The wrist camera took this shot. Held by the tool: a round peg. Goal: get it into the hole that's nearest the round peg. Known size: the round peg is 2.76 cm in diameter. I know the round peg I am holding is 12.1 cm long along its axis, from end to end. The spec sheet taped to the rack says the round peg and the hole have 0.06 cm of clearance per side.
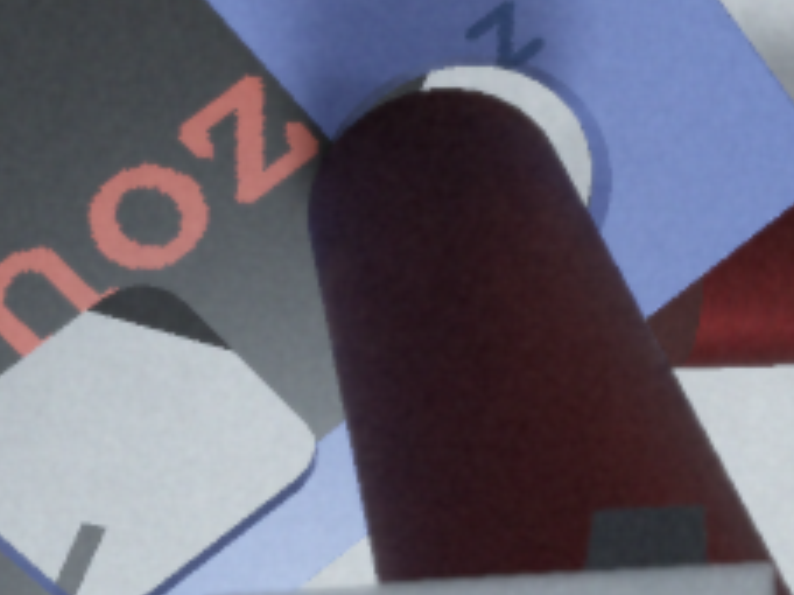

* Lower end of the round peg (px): (439,208)
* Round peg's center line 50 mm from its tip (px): (534,475)
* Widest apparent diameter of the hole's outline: 272 px
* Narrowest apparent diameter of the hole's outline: 239 px
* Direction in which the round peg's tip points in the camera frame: [-0.27, -0.30, 0.91]
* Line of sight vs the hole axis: 27 degrees
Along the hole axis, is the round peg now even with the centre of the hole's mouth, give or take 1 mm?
Yes
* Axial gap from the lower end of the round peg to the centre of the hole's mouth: 0.3 mm
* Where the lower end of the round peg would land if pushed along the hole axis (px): (438,207)
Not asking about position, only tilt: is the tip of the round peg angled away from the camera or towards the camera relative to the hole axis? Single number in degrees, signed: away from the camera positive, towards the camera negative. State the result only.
0
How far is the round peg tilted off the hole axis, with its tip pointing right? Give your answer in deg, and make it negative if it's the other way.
0
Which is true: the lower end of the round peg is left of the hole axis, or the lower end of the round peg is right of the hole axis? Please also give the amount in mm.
Left, 3.1 mm
